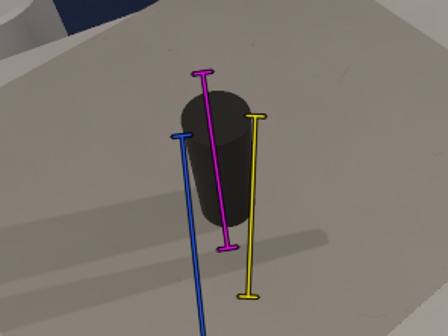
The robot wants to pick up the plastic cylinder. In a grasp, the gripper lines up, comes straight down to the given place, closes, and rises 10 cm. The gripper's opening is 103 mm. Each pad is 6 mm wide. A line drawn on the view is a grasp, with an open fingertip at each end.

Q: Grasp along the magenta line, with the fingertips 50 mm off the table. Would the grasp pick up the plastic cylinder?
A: Yes
